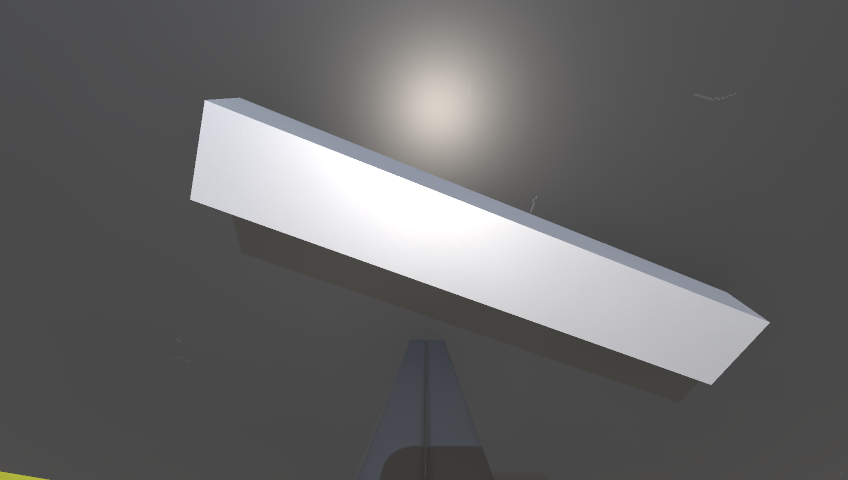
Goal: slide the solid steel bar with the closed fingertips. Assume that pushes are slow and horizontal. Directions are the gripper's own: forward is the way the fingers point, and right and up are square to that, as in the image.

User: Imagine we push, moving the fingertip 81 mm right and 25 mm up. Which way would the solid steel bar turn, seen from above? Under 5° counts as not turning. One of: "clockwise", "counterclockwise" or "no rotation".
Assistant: counterclockwise

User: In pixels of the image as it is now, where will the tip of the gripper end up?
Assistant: (637, 306)

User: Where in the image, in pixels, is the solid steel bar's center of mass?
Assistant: (492, 251)

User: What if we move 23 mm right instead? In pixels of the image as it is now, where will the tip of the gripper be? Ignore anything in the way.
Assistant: (482, 355)
